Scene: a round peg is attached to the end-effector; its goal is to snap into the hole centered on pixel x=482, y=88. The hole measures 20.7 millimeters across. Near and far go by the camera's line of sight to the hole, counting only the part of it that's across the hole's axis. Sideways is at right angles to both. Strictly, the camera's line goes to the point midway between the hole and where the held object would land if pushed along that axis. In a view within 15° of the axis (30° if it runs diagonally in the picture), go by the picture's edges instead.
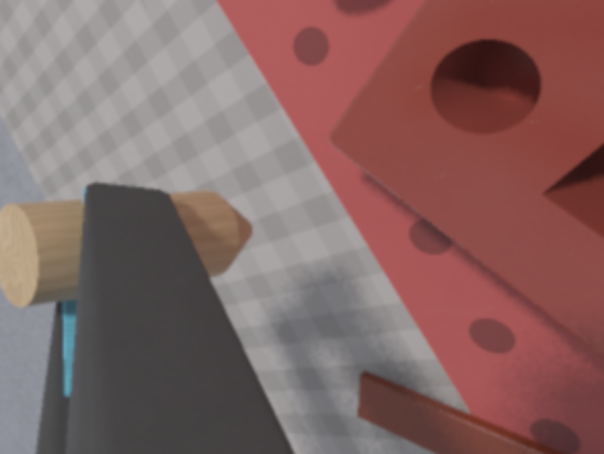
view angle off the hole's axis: 25.2°
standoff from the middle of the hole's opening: 42.1 mm
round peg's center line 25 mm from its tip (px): [160, 239]
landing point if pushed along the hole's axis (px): [342, 166]
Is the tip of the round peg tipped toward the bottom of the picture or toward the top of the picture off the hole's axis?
down
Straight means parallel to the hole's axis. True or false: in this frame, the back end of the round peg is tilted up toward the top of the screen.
True
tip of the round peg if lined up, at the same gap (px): [380, 156]
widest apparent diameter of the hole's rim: 112 px
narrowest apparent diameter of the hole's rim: 95 px
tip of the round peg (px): [244, 229]
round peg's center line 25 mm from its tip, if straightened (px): [173, 275]
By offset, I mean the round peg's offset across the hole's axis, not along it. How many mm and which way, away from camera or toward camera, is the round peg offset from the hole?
38.2 mm away from the camera.
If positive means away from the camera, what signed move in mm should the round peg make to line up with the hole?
-38.2 mm
